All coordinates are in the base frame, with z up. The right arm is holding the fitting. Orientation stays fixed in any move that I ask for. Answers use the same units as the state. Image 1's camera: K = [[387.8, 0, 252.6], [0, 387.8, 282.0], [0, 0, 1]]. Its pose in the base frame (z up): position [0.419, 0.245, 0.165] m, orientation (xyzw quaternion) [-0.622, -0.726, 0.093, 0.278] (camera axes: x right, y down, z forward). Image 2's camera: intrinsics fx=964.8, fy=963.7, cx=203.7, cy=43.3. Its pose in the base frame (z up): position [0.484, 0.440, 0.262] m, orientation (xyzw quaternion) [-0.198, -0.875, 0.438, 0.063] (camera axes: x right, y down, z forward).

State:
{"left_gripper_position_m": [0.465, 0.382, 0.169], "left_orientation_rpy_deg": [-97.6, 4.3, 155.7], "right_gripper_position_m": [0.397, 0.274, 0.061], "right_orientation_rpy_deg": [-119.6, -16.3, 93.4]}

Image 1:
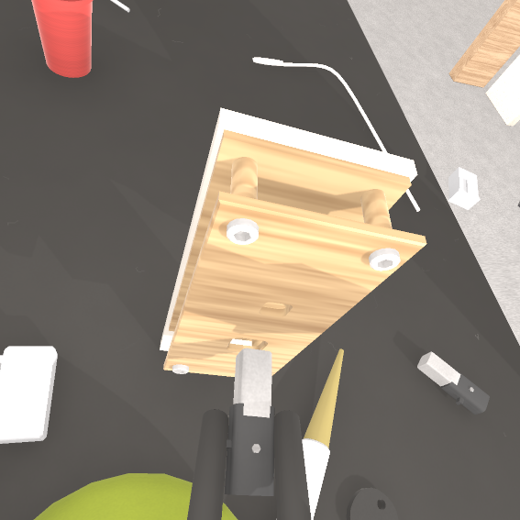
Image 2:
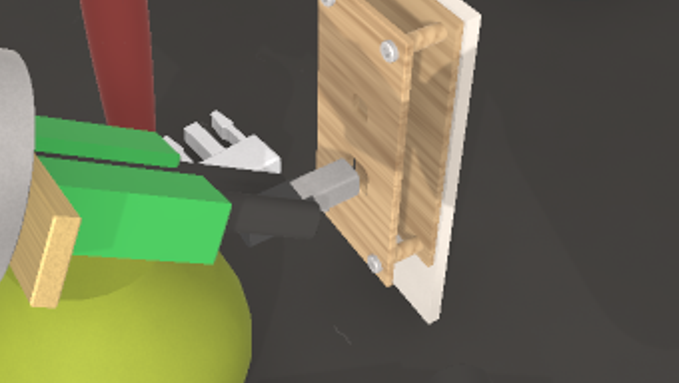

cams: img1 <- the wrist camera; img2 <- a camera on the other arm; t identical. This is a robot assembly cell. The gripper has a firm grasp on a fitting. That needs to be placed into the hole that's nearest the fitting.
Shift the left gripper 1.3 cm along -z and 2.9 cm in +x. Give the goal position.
[0.494, 0.382, 0.156]
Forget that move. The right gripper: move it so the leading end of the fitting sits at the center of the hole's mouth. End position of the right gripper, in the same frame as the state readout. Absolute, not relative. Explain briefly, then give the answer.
Now at [0.397, 0.274, 0.061]
Move by [-0.003, -0.002, -0.002]
x: 0.397 - 0.003 = 0.394
y: 0.274 - 0.002 = 0.272
z: 0.061 - 0.002 = 0.059
Final answer: [0.394, 0.272, 0.059]
